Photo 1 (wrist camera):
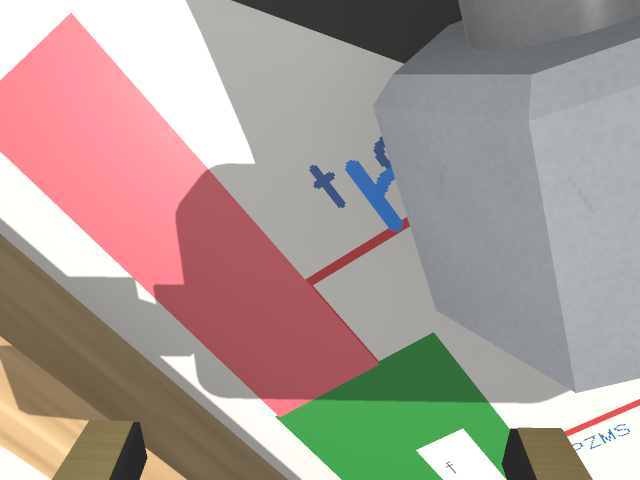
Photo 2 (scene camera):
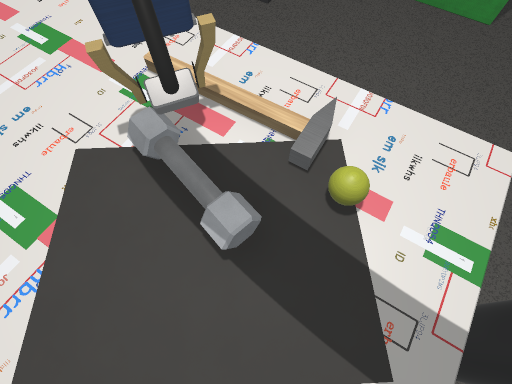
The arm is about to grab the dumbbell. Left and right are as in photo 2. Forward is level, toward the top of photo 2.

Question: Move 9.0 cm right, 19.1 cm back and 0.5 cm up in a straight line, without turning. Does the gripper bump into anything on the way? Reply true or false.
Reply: true
